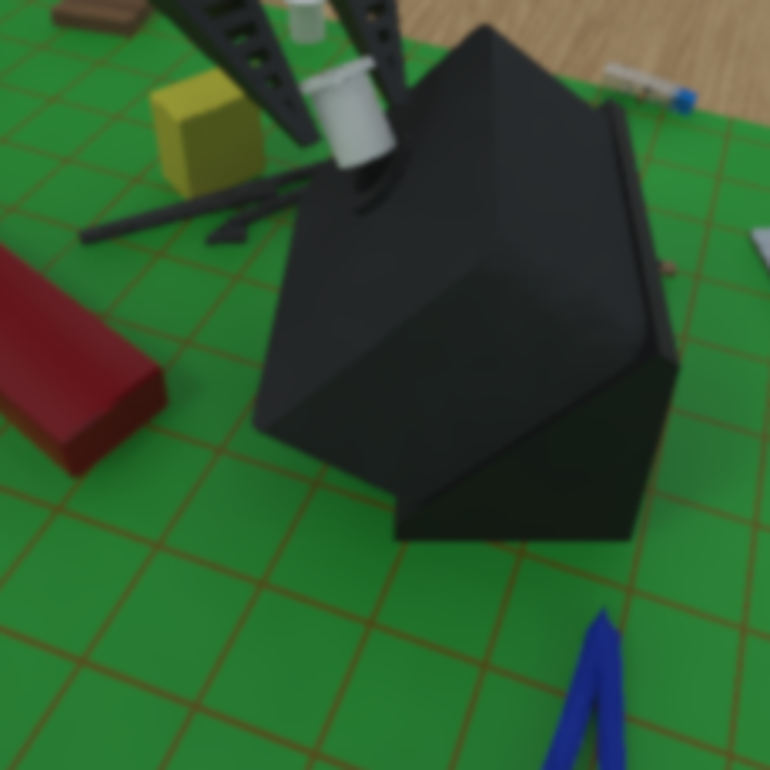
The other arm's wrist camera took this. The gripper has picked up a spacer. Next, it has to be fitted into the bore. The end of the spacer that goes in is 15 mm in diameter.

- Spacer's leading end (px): (367, 154)
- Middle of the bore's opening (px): (374, 168)
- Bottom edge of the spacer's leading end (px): (339, 166)
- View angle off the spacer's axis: 81°
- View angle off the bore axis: 69°
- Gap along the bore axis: 7 mm
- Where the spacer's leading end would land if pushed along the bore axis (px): (388, 168)
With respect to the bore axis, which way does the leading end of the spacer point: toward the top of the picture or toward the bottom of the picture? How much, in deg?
33° down
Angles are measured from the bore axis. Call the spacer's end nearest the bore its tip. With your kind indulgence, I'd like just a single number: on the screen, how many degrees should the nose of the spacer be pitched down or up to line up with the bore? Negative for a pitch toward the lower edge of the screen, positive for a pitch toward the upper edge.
+33°
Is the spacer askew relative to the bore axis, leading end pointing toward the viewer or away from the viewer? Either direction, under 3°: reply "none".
Toward
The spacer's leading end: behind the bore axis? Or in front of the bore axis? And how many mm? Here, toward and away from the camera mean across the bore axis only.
Can't tell exactly from this view: somewhere between 16 mm in front and 5 mm in front. I'd look again from closer, or from another side.
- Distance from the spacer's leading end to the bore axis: 8 mm
